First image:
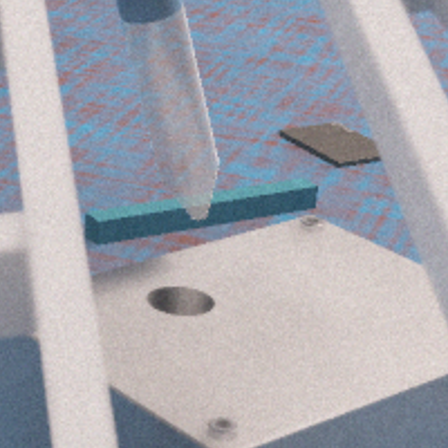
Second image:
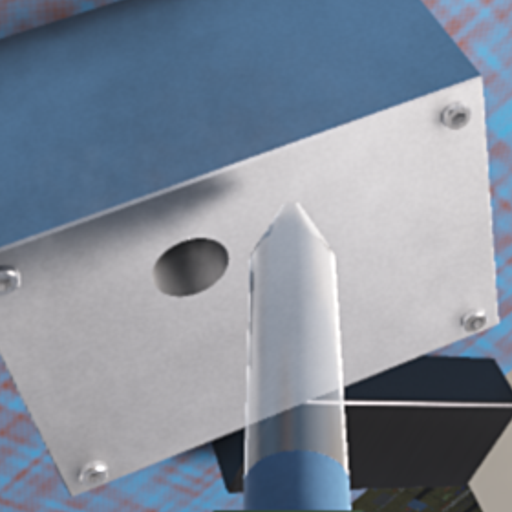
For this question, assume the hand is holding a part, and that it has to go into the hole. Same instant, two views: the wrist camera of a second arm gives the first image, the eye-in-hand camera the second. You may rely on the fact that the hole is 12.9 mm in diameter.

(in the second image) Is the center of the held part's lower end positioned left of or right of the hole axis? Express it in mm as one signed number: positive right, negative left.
17.7
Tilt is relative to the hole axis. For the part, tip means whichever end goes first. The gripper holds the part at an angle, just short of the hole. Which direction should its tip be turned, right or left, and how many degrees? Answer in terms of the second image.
Left, 17 degrees
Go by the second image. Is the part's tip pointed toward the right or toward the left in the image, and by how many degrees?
Toward the right, 17°
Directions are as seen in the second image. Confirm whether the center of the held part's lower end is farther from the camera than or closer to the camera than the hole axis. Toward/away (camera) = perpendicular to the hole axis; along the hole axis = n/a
Closer
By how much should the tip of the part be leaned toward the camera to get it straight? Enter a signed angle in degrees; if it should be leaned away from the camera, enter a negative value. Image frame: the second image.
6°
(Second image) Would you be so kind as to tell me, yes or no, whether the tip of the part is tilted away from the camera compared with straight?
Yes
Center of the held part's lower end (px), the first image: [199, 216]
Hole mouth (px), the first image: [180, 300]
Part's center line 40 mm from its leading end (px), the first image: [157, 34]
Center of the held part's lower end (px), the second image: [290, 209]
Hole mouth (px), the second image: [190, 267]
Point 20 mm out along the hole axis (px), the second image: [224, 365]
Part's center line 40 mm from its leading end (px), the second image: [295, 442]
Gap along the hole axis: 8.6 mm
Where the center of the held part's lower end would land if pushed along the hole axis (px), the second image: [273, 172]
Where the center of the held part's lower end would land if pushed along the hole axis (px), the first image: [196, 256]
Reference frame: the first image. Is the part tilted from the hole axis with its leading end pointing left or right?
Right
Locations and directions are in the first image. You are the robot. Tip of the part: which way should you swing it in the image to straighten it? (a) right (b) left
b
